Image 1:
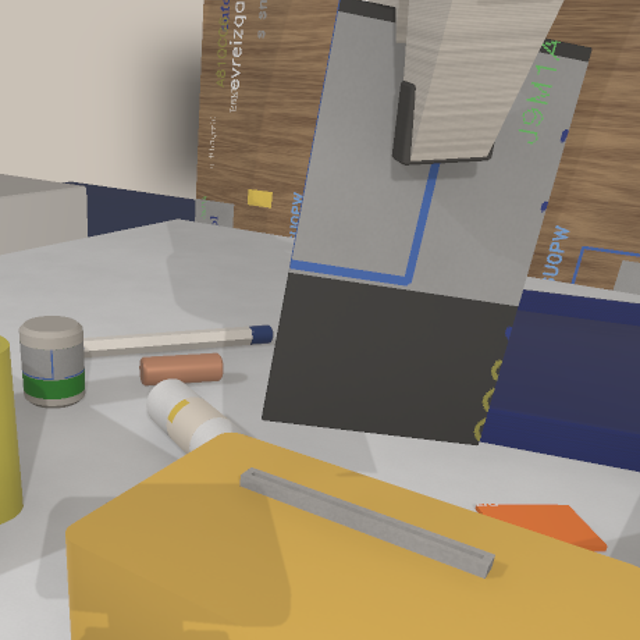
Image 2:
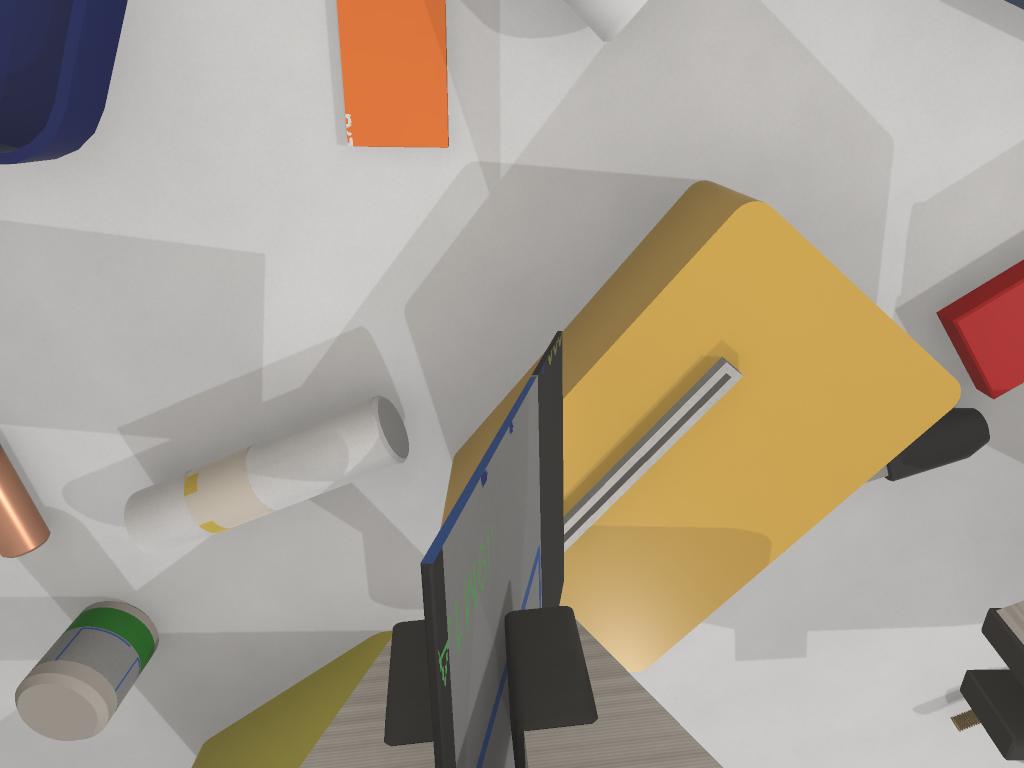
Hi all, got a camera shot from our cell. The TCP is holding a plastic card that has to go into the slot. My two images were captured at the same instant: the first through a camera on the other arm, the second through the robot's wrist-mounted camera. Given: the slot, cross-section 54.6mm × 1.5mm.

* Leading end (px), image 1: (371, 432)
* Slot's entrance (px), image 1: (357, 511)
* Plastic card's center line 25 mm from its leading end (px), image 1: (396, 327)
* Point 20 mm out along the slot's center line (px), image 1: (372, 430)
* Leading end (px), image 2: (561, 461)
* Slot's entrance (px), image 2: (639, 464)
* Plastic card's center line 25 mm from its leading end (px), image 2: (545, 517)
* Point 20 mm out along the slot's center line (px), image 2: (656, 515)
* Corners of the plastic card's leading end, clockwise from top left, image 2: (557, 337), (562, 337), (564, 573), (560, 573)
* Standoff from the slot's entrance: 10.6 mm
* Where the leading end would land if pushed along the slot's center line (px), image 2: (558, 437)
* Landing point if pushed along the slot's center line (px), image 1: (364, 472)
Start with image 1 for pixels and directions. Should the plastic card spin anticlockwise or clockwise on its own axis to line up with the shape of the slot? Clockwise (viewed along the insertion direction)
Clockwise
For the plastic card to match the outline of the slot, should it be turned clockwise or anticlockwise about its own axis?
Clockwise
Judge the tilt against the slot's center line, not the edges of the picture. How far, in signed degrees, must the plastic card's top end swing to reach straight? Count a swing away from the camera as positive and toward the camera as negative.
-11.6°
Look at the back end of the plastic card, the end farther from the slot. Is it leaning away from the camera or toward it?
Away
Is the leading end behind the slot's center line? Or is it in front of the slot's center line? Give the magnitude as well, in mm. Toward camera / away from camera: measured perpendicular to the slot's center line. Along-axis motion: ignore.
19.2 mm behind
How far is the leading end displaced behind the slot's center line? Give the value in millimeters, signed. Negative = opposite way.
+19.2
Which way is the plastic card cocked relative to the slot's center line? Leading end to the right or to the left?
Left
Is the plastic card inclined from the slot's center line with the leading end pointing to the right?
No
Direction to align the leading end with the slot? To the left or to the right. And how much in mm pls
0.0 mm
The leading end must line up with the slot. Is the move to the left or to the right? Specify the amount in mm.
0.0 mm
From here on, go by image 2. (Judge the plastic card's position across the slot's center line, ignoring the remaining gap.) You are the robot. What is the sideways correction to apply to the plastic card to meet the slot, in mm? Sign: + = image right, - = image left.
+15.9 mm
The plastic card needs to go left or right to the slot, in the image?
Right
